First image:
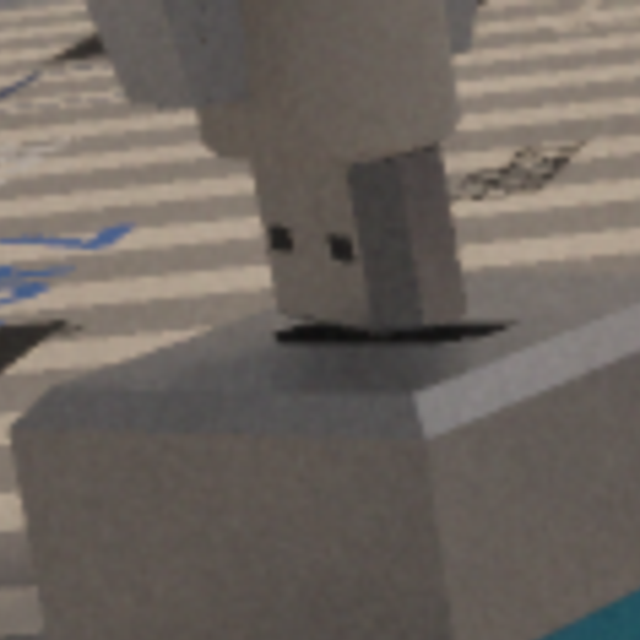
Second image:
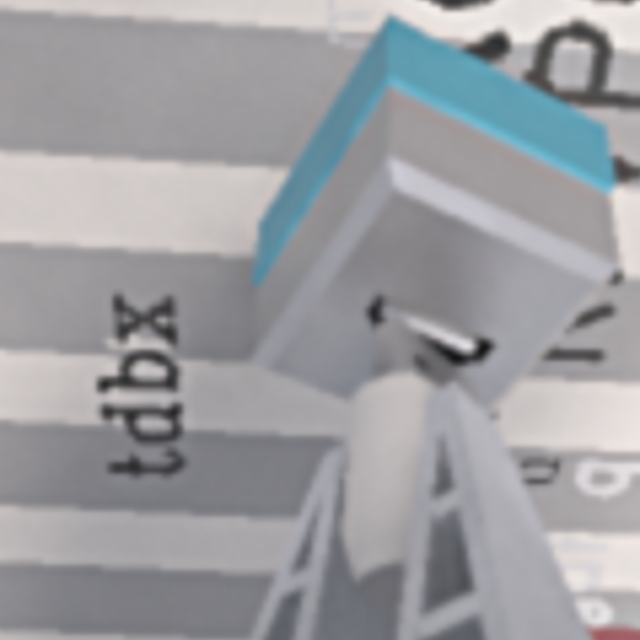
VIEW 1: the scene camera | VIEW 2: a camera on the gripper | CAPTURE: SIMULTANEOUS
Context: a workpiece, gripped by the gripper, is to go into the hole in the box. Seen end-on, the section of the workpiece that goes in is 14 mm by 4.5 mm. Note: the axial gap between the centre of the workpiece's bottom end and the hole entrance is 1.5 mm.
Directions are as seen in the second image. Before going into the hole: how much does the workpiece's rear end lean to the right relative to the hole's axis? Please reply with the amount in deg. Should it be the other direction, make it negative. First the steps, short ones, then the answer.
Tip at [422, 358]
10 mm back along its center line: [420, 429]
If it were straight, that would be at [422, 426]
The difference has a component of 2.3 px to the left
At about 9.77 px/mm, that's 2.3 / 9.77 = 0.2 mm
Its rear end leans asin(0.2 / 10) = 1° that way, so its tip points to the right
=> -1
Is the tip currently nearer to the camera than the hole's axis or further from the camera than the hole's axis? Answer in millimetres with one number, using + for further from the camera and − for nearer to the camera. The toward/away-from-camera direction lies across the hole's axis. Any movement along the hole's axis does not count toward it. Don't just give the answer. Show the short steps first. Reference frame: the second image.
The second image: tip at [422, 358], hole at [427, 334]
The first image: tip at [361, 314], hole at [381, 333]
Let g be the gap along the axis, d the offset away from the second image's camera, and s the offset to the right in the second image
s ≈ -0.6 mm
In the second image it looks 2.6 mm out along the axis: 0.68 g + 0.74 d = 2.6
In the first image it looks 1.1 mm out along the axis: 0.98 g - 0.18 d - 0.02 s = 1.1
Solving: g = 1.5 mm, d = 2.1 mm
=> 2.1
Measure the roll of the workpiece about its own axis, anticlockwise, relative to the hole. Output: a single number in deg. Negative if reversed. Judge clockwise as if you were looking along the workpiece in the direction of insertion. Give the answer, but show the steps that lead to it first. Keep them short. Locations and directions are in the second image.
Across its tip, its midline runs from [405, 367] to [438, 349]
Matched to the hole, that would run from [411, 371] to [432, 346]
So it's rolled about 21° clockwise
=> -21
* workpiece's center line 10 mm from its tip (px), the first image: [328, 122]
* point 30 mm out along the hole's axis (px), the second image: [430, 554]
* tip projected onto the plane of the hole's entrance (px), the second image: [422, 349]
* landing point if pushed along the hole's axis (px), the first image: [365, 342]
